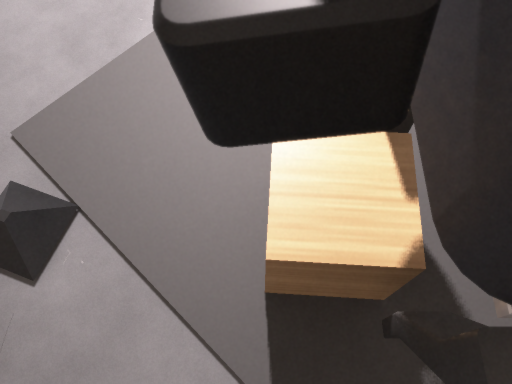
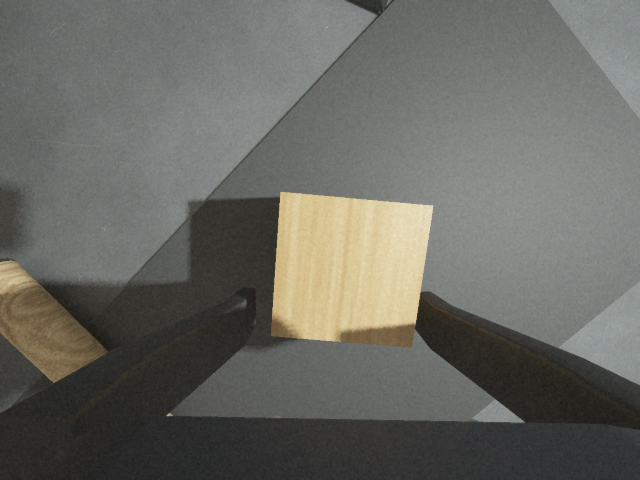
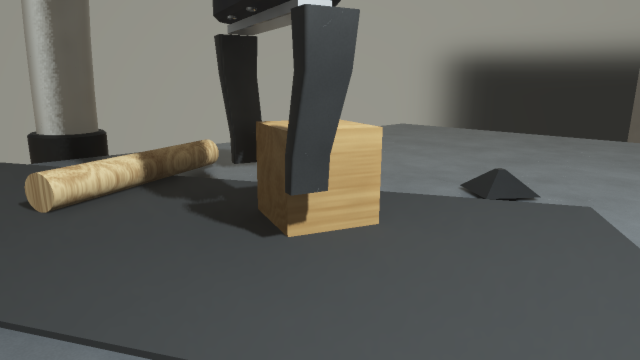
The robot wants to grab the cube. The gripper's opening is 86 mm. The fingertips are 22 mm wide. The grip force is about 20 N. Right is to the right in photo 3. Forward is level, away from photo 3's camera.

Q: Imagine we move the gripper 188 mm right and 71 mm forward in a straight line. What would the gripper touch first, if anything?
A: Nothing
